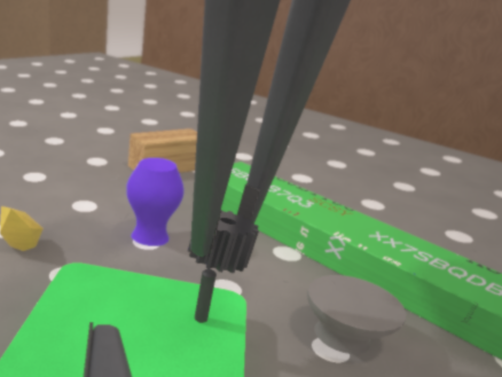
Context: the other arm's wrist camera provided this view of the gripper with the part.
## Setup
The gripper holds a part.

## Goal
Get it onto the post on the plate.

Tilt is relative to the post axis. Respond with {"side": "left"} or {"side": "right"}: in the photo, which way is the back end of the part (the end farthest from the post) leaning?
{"side": "right"}
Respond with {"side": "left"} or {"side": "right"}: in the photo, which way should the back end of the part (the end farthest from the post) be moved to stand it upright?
{"side": "left"}
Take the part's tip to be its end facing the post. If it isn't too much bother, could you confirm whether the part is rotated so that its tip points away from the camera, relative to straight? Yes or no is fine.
No
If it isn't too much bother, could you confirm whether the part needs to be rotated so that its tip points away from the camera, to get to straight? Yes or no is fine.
Yes
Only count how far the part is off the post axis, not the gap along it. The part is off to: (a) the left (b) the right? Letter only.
b
